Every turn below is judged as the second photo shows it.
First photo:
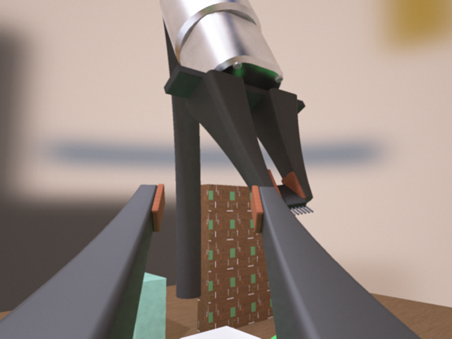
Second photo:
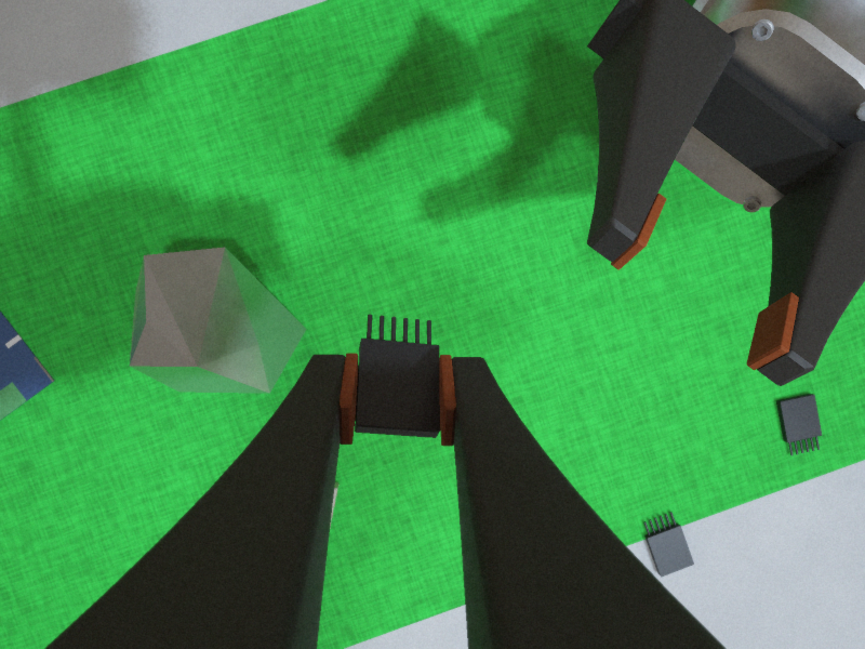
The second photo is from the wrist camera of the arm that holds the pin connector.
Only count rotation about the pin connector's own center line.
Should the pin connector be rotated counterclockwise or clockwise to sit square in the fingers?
counterclockwise

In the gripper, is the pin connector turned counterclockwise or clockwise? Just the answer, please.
clockwise
